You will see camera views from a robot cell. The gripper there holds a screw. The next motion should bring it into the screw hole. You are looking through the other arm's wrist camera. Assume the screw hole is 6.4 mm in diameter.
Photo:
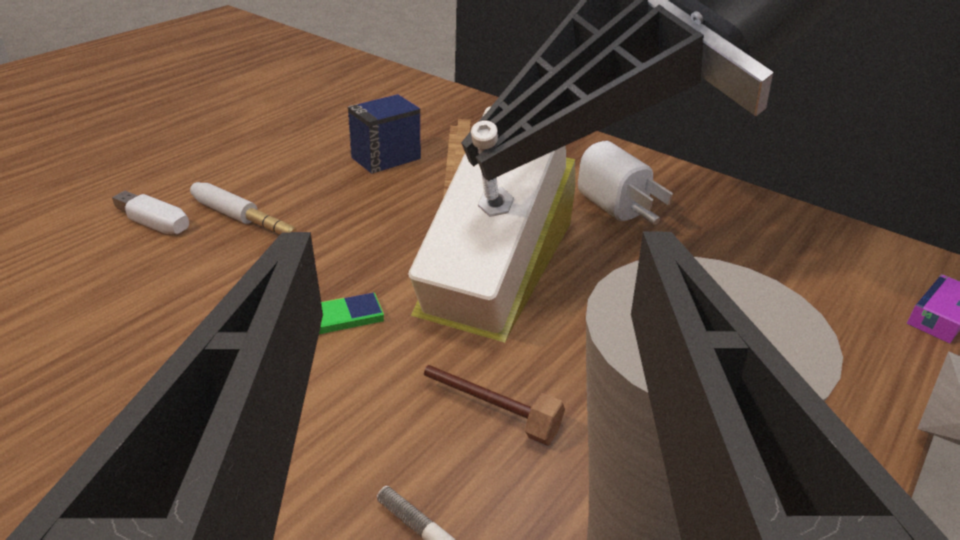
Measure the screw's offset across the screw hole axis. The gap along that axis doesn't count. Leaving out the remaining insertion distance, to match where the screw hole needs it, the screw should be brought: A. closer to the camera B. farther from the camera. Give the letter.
B

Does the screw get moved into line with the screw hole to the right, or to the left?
right

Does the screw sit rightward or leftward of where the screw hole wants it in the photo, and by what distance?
Leftward, 1.3 mm

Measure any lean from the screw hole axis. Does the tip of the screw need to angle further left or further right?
Further right
